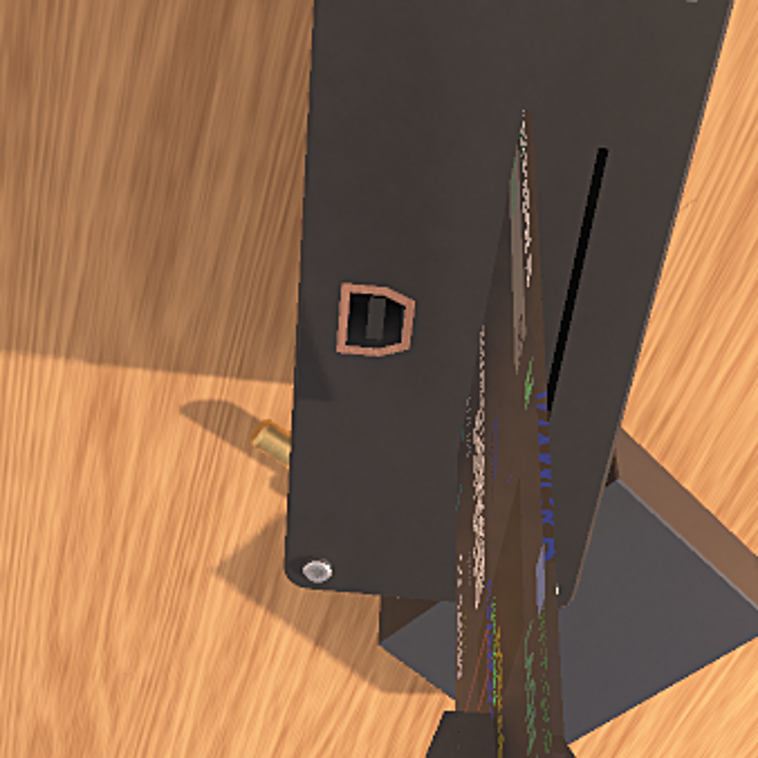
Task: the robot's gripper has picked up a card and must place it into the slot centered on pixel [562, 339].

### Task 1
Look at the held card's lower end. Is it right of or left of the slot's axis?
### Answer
left
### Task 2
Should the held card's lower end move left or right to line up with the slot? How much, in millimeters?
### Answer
8.9 mm right
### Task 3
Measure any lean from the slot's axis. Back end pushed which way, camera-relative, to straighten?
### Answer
Toward the camera.
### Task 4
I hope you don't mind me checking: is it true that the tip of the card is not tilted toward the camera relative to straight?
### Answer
No
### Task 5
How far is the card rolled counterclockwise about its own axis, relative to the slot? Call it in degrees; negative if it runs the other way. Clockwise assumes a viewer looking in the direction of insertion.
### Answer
0
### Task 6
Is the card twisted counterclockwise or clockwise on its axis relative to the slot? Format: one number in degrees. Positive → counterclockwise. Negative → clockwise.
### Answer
0
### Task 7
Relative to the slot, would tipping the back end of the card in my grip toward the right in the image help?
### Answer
Yes
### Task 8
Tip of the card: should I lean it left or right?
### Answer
Left.
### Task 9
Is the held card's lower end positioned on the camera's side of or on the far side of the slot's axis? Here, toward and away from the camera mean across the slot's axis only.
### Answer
camera's side
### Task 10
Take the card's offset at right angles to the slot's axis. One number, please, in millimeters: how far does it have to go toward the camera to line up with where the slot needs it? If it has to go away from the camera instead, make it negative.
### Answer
-14.4 mm
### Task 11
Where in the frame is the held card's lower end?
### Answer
(489, 306)
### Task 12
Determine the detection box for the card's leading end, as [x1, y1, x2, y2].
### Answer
[458, 120, 530, 450]
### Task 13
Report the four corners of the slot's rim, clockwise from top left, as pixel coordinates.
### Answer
(596, 155), (607, 156), (533, 490), (525, 489)
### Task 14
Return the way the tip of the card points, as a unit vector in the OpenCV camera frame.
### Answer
[0.05, -0.81, 0.59]
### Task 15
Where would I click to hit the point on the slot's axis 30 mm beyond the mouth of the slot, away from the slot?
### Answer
(578, 473)
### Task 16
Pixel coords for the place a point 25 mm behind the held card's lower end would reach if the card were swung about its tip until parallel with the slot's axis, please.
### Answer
(495, 425)
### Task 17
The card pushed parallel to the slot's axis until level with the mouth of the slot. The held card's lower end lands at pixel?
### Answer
(487, 252)
